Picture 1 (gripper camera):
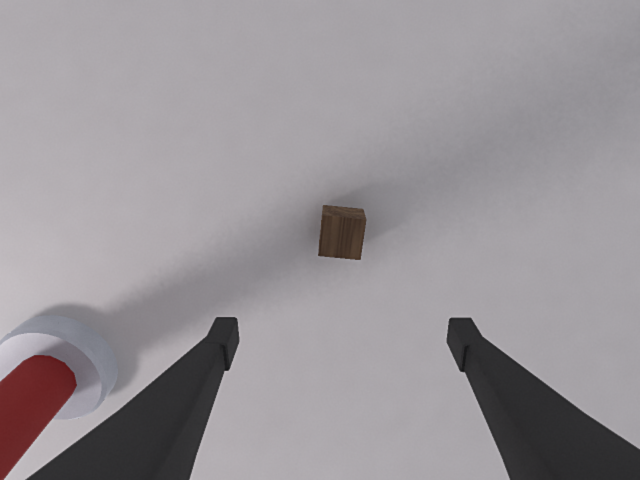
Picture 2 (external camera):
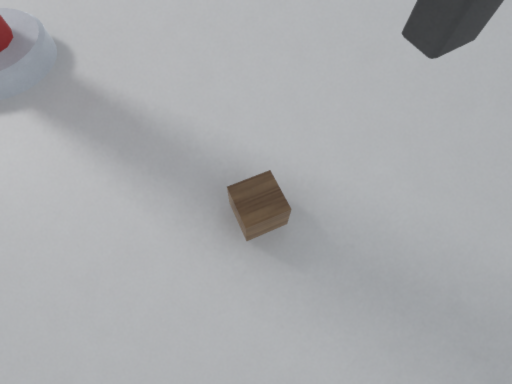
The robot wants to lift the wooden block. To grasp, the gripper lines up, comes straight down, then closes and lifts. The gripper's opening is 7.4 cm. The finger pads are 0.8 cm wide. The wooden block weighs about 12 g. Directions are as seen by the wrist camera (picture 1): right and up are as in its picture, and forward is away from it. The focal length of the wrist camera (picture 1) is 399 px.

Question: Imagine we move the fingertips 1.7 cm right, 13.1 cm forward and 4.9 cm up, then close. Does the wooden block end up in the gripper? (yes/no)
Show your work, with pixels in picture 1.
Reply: Open fingertips: (302, 214) and (410, 214)
Their height above the table: 0.7 cm
Way in: clear.
The fingers overlap it by 1.8 cm from their tips.
Width at the pads: 2.9 cm
Once gripped, the pads press on it about 5° from head-on.
Weight: about 12 g
Center of mass: (341, 231), 1.2 cm horizontally from the middle of where it's gripped
The pads can hold that.
Answer: yes

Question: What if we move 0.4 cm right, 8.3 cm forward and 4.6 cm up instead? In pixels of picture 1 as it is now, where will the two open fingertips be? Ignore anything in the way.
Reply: (276, 214) and (407, 214)

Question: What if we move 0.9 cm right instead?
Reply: (264, 329) and (473, 330)
